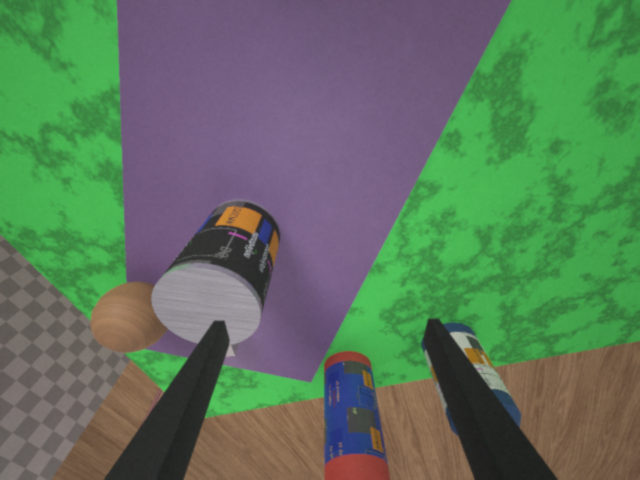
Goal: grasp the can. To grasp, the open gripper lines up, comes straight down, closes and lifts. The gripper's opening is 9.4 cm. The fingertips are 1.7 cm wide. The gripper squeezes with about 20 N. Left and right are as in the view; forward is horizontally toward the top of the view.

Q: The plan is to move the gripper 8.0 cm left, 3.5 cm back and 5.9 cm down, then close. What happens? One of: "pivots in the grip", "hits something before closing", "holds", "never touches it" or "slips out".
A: holds
